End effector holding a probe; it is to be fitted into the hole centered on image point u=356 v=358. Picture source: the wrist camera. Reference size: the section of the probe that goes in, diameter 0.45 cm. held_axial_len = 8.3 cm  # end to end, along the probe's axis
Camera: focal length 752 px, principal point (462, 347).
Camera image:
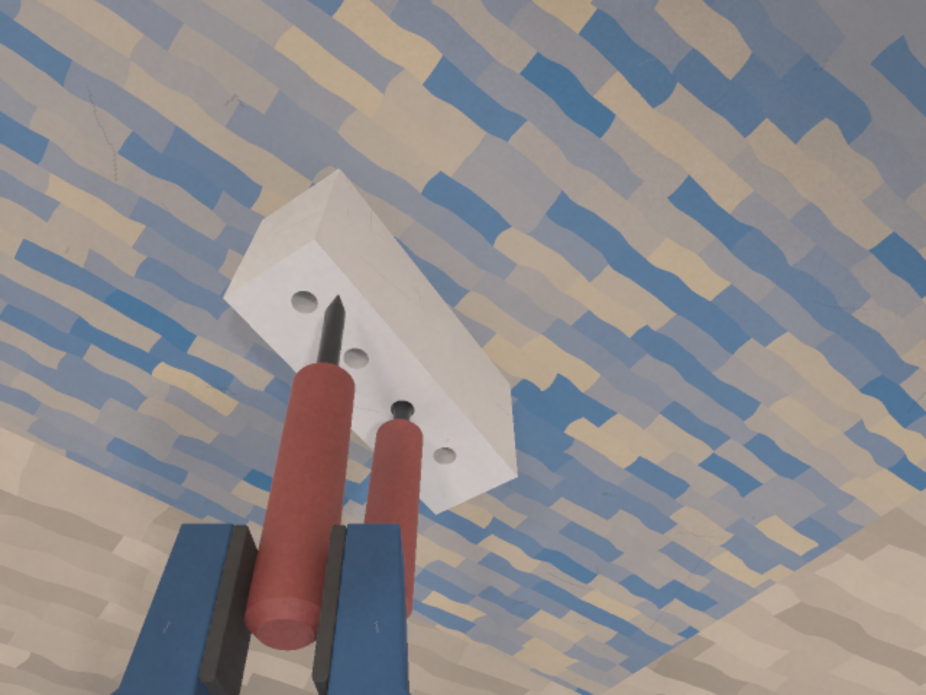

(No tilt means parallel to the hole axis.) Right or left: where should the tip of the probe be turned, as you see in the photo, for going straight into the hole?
right
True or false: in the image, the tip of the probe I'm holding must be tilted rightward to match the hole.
True
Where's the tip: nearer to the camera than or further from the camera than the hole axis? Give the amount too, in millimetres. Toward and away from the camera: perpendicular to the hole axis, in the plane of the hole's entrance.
22 mm nearer
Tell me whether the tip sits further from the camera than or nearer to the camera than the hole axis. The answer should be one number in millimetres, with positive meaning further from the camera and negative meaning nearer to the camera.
-22
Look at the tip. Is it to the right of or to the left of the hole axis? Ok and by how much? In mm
7 mm left
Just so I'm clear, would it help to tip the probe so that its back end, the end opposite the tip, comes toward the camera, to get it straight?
Yes
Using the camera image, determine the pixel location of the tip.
(338, 295)
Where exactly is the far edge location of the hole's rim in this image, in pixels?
(353, 368)
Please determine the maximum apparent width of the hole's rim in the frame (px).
26
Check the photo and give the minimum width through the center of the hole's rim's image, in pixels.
20
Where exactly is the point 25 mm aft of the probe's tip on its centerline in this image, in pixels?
(327, 366)
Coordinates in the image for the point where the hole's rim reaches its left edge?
(343, 355)
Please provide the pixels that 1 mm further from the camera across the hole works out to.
3.2
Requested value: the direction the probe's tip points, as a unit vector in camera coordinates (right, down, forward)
[-0.04, -0.61, 0.79]
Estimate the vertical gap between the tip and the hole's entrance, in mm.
8
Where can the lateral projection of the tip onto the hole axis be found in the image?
(352, 377)
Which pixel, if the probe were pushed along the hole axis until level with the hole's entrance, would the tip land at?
(342, 278)
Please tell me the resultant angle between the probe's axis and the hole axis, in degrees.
4
